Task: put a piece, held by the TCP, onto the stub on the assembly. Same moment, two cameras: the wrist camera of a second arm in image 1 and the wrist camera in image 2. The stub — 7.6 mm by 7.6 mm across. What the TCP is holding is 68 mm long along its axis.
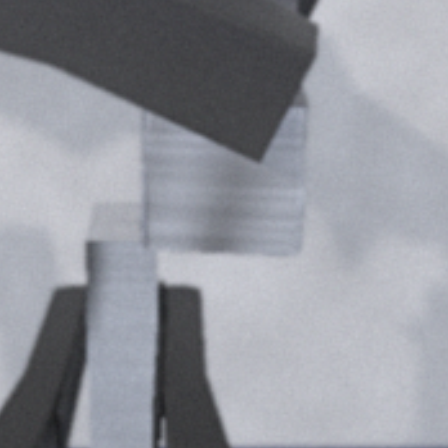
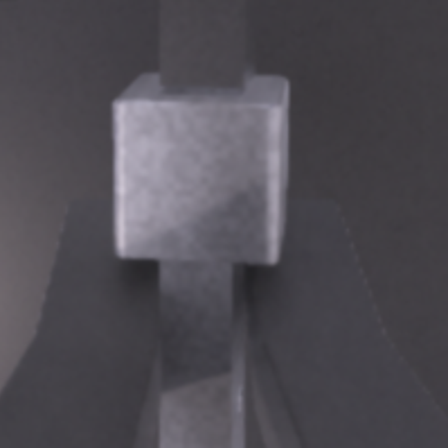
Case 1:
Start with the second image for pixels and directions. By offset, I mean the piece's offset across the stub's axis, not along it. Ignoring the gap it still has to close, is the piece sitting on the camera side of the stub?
No
